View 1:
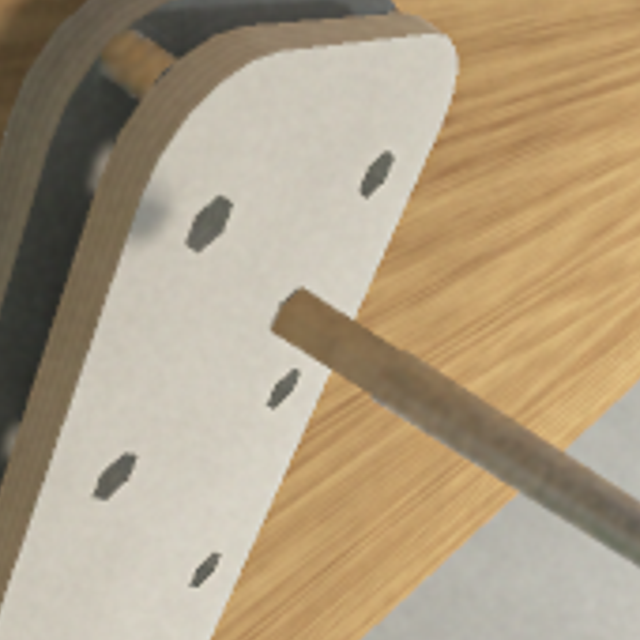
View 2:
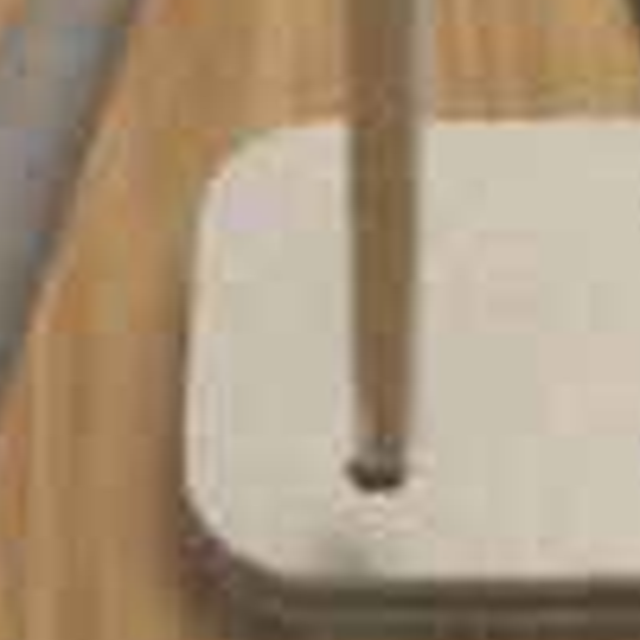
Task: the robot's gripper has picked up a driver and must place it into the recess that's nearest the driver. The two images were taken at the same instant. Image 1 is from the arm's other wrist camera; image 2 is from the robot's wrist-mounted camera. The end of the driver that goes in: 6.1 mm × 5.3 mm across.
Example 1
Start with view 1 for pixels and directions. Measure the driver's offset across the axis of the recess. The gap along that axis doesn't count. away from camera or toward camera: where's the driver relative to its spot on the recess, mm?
toward camera, 3.7 mm
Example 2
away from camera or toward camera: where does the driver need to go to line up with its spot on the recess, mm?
away from camera, 3.7 mm
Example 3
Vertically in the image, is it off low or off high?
Low
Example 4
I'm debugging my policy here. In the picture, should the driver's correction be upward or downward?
Upward
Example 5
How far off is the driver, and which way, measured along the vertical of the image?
2.9 mm toward the bottom
